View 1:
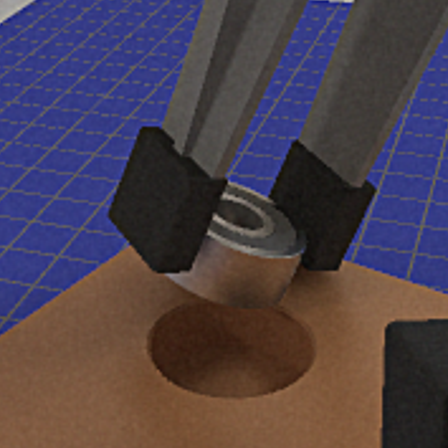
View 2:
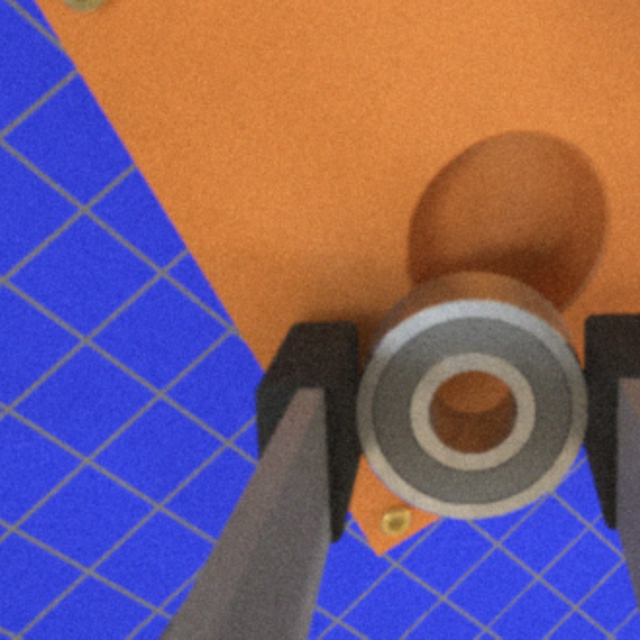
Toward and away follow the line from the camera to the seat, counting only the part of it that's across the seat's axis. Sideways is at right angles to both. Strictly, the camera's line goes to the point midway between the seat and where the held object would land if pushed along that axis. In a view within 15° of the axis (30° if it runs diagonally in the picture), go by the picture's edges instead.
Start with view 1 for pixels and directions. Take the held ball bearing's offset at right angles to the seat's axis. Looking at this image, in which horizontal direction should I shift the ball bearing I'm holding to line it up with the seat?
To the right.
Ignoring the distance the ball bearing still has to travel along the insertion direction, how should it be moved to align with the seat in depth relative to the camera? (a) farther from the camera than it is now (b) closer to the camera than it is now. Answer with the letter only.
b
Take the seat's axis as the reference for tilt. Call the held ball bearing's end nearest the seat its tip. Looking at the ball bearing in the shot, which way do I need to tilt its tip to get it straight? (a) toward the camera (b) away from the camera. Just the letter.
b
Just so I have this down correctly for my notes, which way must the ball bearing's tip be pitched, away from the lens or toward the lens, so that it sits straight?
Away
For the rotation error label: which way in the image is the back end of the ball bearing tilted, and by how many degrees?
Right, 21°
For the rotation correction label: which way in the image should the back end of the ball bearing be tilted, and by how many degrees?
Left, 21°
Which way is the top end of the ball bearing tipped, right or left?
It's tipped right.
